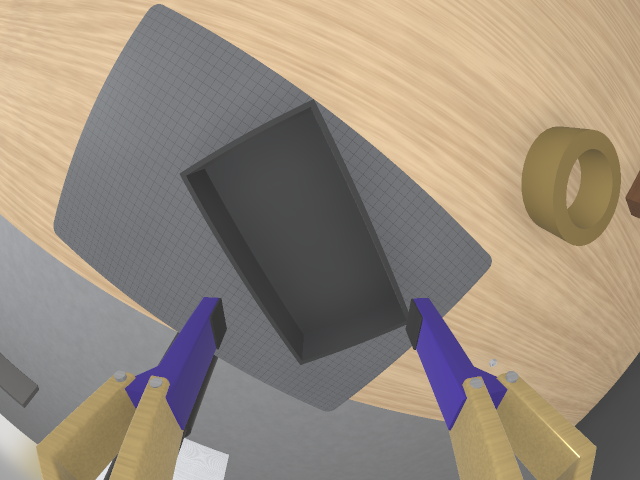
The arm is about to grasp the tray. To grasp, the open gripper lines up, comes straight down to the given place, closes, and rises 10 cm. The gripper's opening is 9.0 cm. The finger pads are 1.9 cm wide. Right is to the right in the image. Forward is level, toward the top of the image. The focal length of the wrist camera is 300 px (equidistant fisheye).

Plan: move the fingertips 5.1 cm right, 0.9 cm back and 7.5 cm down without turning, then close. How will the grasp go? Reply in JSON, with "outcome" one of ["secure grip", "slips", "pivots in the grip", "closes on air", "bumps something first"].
{"outcome": "closes on air"}
